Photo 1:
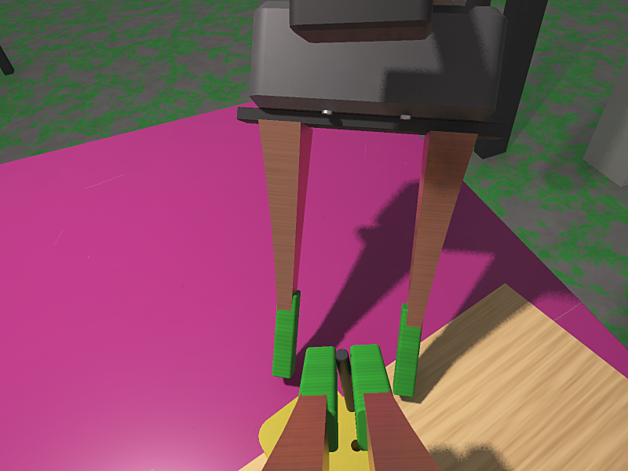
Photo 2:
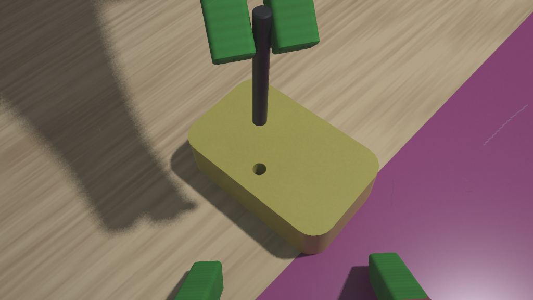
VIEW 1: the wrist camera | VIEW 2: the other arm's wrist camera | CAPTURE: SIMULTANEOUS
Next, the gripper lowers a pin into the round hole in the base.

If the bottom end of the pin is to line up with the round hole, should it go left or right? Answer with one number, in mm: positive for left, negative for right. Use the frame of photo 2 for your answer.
1.6
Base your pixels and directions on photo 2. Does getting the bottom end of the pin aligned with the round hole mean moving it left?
yes
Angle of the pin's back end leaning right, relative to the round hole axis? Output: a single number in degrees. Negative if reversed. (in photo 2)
4
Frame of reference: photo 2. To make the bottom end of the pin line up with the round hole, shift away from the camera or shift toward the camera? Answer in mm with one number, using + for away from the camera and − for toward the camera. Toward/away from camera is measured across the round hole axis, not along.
2.6
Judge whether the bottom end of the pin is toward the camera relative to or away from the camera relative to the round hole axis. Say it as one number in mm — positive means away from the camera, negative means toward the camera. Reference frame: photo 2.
-2.6
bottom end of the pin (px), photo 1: (352,406)
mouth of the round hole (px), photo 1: (356,445)
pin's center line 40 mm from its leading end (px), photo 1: (341,354)
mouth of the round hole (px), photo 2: (259,169)
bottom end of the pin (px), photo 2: (259,120)
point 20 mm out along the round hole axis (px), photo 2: (256,138)
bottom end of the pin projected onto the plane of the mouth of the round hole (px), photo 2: (264,174)
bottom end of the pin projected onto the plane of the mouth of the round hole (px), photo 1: (353,439)
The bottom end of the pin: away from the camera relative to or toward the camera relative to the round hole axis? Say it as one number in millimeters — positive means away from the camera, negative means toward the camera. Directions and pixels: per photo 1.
2.7
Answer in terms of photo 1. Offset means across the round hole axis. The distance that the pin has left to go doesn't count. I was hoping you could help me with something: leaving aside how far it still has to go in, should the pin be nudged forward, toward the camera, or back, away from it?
forward
